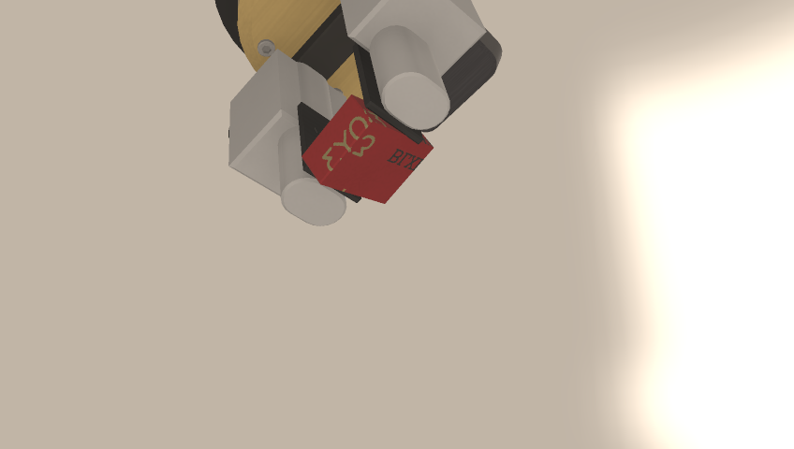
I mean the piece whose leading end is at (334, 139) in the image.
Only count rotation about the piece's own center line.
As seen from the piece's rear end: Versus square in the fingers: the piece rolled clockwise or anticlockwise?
clockwise

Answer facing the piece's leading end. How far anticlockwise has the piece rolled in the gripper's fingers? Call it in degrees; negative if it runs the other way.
7.3

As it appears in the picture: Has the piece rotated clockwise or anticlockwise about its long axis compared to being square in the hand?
anticlockwise
